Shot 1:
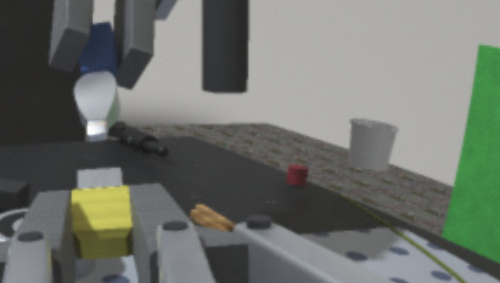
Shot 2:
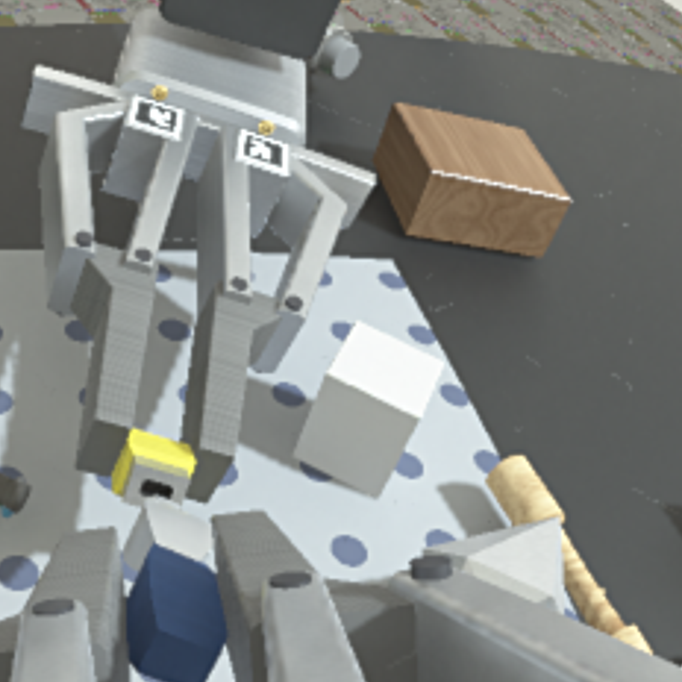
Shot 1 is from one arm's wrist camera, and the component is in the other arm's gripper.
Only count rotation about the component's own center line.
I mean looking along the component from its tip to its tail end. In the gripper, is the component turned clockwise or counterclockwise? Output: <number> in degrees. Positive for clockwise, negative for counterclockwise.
-30.7
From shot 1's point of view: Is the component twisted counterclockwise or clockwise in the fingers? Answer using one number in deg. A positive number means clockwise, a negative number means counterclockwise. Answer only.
-30.7
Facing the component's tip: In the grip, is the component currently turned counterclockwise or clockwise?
counterclockwise
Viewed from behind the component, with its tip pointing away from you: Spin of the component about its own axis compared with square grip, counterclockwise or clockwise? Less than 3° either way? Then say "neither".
clockwise
